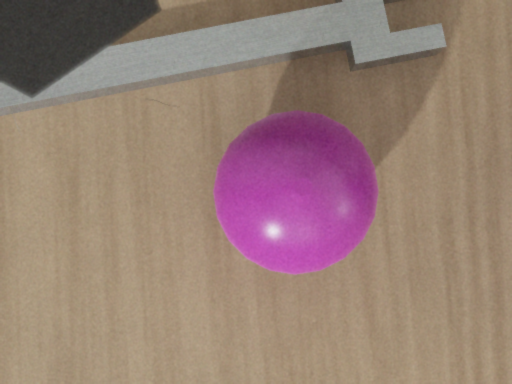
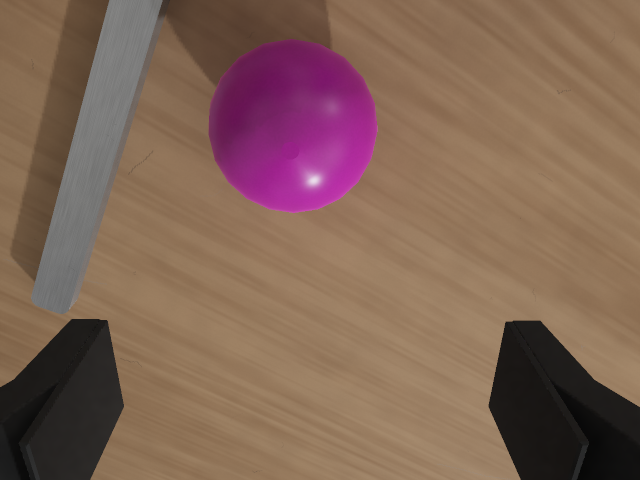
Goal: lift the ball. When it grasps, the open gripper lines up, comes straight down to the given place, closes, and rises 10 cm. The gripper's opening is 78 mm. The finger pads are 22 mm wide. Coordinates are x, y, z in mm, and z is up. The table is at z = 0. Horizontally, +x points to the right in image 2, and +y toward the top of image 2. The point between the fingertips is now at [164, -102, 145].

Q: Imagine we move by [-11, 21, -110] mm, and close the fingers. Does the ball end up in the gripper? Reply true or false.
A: true

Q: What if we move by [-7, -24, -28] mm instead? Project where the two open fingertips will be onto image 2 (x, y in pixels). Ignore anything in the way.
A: [142, 368] and [426, 368]

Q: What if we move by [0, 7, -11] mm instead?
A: [128, 306] and [484, 307]

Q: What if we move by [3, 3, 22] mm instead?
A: [89, 436] and [561, 435]

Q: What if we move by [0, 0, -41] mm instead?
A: [167, 269] and [447, 271]
